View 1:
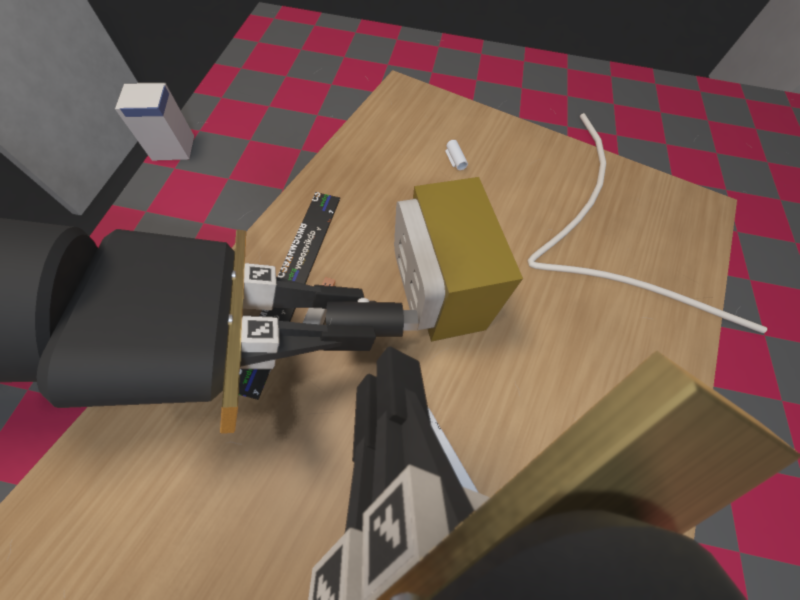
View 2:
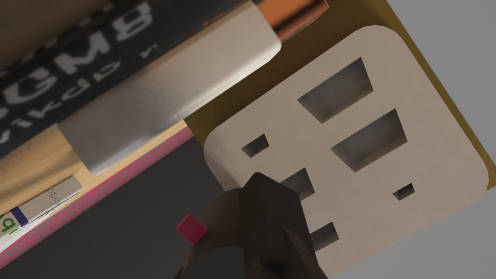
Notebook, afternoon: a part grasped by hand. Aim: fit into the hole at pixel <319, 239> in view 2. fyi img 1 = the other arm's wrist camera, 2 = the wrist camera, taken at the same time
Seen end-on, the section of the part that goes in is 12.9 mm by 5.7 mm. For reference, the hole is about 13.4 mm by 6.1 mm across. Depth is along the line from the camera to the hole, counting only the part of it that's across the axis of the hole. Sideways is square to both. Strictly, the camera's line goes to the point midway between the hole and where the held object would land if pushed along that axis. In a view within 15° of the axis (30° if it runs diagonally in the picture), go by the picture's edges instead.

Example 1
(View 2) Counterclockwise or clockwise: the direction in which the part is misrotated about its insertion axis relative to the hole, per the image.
counterclockwise

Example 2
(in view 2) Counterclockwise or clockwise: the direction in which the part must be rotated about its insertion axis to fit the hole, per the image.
clockwise

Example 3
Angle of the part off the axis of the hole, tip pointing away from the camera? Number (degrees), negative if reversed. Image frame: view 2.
+7

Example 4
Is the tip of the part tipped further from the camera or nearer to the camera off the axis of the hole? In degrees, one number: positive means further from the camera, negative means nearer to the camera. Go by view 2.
+7

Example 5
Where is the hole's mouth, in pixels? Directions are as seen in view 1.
[416, 279]

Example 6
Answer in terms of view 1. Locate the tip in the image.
[417, 319]

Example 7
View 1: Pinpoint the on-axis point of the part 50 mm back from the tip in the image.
[336, 318]

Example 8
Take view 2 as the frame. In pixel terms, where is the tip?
[238, 210]

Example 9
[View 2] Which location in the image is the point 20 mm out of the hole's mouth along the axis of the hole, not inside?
[313, 268]

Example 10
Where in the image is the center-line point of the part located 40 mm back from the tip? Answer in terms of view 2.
[228, 262]

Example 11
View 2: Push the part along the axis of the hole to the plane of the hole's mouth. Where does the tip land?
[239, 208]

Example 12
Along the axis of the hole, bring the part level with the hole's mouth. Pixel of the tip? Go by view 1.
[419, 318]

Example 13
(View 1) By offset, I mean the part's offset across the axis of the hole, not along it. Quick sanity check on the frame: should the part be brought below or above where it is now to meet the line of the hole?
Above

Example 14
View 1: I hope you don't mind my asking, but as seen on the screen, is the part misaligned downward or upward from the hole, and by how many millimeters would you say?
Downward, 24.5 mm
